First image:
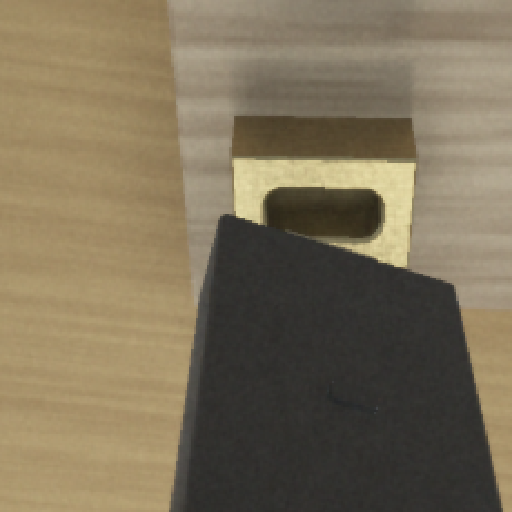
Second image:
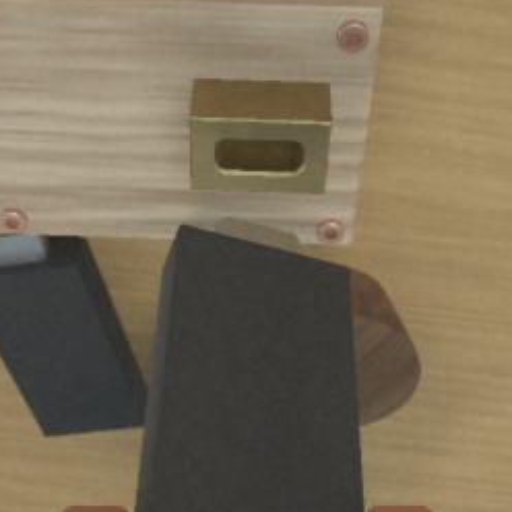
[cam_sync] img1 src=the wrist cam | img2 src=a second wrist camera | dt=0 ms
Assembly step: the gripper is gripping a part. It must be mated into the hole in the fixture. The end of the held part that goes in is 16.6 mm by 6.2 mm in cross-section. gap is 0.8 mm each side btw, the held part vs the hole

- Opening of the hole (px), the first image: (323, 215)
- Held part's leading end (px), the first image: (326, 263)
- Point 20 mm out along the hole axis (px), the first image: (325, 283)
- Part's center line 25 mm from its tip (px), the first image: (329, 356)
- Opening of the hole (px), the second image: (259, 157)
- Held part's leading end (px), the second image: (256, 235)
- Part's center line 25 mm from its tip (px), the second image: (253, 335)
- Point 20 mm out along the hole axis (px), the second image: (257, 220)
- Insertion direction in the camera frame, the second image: [0.02, -0.72, 0.70]
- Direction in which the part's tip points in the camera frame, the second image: [0.03, -0.75, 0.66]
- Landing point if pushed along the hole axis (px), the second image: (258, 171)
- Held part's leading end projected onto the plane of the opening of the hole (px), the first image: (324, 194)
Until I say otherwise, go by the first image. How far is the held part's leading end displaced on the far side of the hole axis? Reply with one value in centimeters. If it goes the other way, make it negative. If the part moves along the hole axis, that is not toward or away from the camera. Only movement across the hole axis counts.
-0.3
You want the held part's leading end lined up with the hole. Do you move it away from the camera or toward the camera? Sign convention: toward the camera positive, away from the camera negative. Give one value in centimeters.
-0.3
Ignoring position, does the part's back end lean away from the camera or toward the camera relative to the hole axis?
Toward
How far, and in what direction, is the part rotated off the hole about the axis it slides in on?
17 degrees clockwise
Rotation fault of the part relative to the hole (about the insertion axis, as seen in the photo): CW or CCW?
CW
